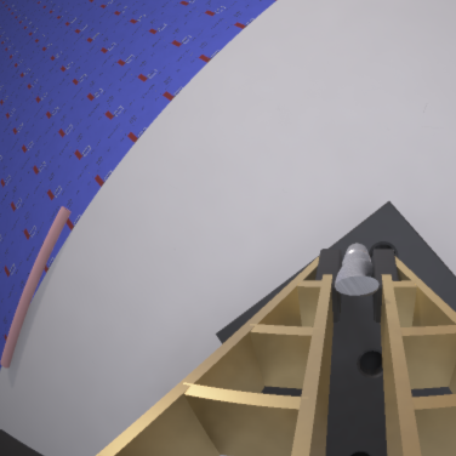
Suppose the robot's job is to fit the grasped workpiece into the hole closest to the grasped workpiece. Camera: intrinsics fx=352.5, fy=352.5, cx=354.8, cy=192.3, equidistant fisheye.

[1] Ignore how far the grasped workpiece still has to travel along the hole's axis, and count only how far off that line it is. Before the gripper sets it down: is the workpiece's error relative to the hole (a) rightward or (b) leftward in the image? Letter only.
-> b
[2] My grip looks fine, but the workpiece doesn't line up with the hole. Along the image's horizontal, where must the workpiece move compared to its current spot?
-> To the right of it.
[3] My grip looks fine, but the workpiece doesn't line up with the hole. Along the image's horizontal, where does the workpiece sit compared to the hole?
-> To the left of it.
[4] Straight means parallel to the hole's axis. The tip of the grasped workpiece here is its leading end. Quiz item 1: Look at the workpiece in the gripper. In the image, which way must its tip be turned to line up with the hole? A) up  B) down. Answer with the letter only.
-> B
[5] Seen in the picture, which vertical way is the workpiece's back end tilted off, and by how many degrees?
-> Down, 15°
